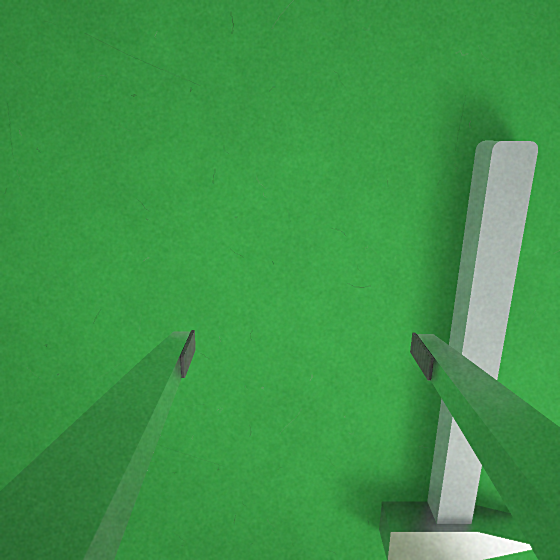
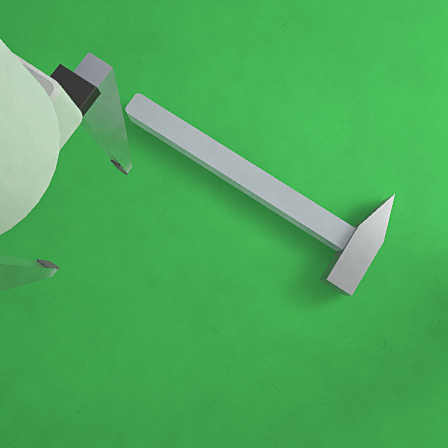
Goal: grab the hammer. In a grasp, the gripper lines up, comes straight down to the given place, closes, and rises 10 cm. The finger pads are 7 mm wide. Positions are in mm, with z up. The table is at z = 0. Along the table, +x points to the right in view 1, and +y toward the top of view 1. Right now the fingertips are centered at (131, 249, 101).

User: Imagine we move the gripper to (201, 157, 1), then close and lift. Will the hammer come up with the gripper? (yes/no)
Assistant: no

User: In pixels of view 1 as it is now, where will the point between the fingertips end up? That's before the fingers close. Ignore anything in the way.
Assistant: (405, 406)

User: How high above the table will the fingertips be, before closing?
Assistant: 1 mm

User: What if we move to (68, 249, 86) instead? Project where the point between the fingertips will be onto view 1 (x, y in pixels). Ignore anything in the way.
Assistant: (126, 324)

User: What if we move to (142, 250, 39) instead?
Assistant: (318, 281)

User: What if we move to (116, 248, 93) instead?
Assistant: (258, 332)

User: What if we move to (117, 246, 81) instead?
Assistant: (264, 325)
